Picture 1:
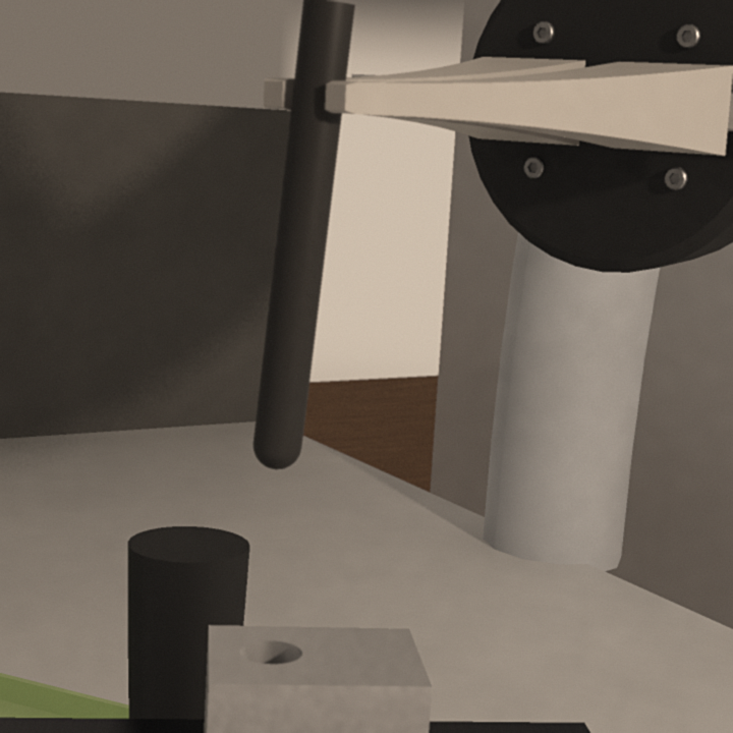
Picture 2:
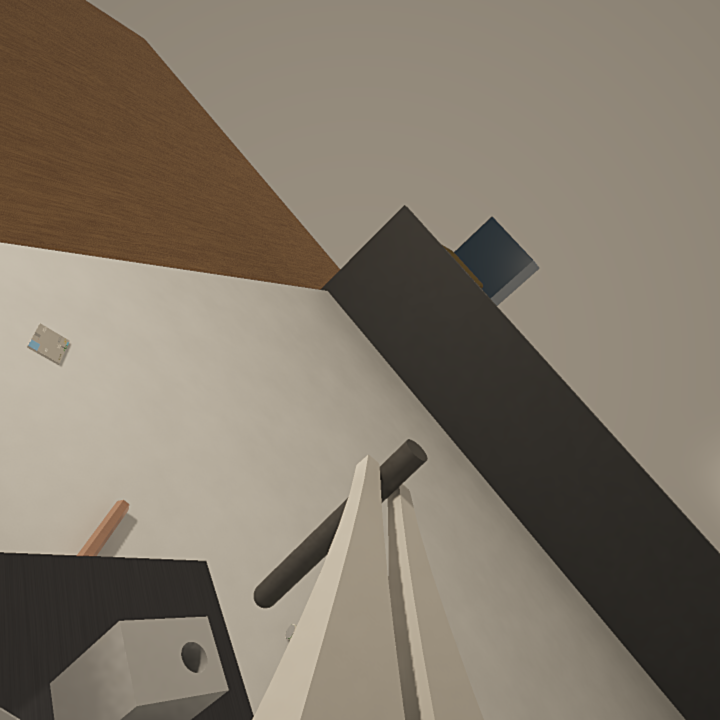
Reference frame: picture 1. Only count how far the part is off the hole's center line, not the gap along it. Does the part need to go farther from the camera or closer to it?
Farther from the camera, by 1.1 mm.
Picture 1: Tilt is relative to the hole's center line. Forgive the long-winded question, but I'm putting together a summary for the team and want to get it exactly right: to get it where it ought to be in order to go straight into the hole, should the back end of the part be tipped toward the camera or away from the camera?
Away
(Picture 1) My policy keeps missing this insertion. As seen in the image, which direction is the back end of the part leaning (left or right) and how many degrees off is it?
Right, 3.6 degrees
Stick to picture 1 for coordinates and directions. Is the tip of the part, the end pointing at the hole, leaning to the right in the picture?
No
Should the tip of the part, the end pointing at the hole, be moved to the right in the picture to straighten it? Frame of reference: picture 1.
Yes
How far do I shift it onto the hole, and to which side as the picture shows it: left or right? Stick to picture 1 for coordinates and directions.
0.9 mm to the right
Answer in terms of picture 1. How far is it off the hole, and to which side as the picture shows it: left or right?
0.9 mm to the left
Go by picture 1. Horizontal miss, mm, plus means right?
-0.9 mm
